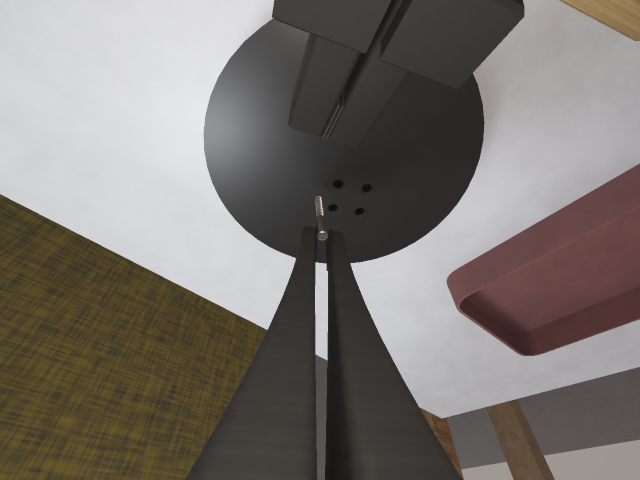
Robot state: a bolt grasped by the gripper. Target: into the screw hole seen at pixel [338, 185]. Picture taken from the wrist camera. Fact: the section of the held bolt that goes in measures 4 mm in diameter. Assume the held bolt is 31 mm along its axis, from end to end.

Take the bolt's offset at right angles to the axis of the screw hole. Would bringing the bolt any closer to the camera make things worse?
No
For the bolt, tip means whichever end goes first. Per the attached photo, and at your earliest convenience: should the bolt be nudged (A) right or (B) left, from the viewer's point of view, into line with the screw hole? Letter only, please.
A
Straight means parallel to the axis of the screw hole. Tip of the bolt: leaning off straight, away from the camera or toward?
Toward
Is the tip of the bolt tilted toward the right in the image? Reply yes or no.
no
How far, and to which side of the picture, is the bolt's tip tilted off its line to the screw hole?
4° to the left
